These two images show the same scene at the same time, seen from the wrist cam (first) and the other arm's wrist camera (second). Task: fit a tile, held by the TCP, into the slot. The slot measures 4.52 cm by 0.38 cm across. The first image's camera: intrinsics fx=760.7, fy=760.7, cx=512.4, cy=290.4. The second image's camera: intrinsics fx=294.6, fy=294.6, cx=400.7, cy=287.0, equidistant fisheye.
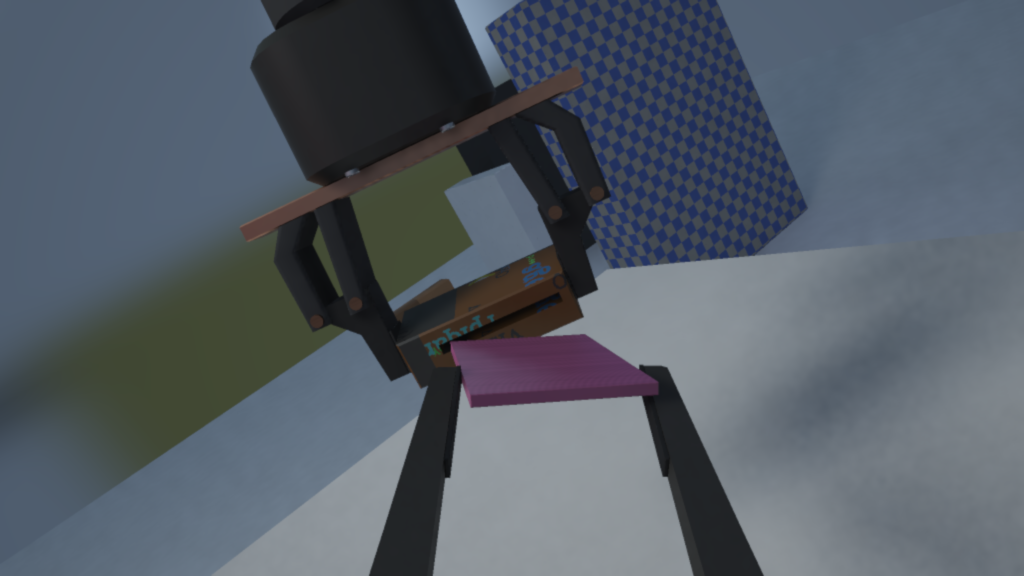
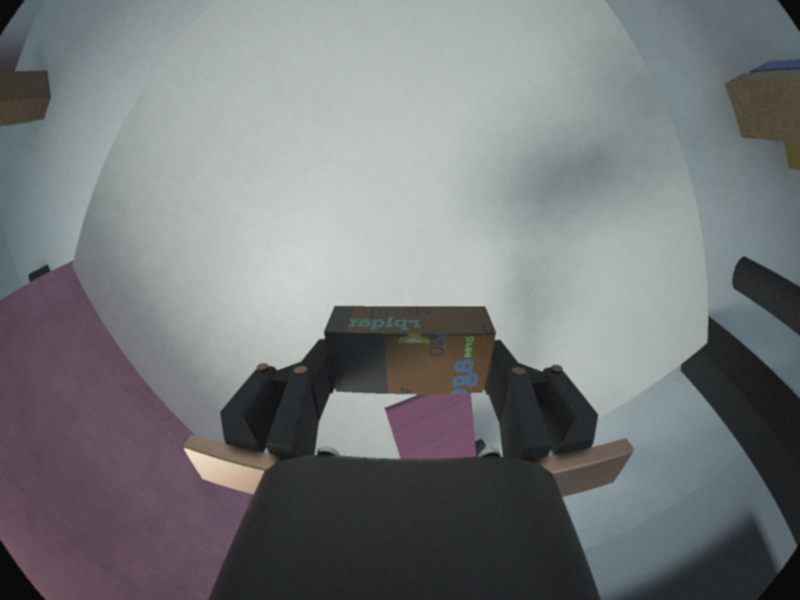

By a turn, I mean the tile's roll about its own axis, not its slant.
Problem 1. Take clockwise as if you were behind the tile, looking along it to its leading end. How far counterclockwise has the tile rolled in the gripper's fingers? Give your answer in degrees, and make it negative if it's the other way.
2
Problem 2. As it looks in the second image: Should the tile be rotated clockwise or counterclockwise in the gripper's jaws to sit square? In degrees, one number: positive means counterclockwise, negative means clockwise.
2
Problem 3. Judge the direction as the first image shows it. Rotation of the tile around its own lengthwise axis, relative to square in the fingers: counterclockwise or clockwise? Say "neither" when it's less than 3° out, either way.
neither
